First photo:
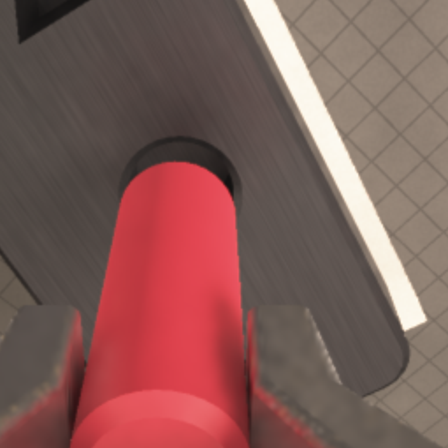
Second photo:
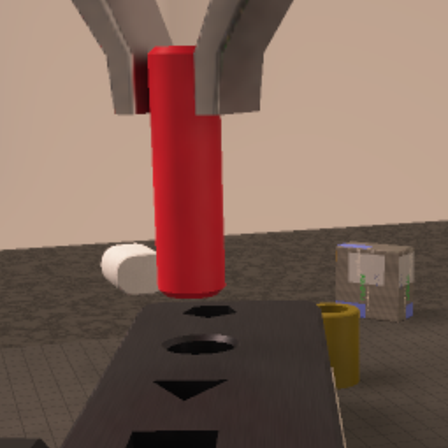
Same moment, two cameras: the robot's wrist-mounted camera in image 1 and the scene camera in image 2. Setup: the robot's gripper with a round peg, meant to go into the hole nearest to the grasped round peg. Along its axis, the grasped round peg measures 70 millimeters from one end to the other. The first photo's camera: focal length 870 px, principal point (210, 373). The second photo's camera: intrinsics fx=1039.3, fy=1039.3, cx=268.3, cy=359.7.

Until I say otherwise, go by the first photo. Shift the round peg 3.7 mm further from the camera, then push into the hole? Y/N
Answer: Yes. It's already straight, so go ahead.
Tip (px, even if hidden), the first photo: (177, 213)
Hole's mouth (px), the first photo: (180, 197)
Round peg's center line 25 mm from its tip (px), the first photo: (172, 280)
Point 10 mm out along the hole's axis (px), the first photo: (179, 218)
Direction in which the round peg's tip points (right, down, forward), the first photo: [0.00, -0.56, 0.83]
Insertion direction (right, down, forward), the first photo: [0.00, -0.55, 0.83]
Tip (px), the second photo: (191, 293)
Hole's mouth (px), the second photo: (200, 343)
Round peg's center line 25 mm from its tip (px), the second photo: (188, 208)
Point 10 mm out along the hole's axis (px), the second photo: (199, 311)
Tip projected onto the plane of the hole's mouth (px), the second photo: (193, 346)
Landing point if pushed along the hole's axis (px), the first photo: (179, 178)
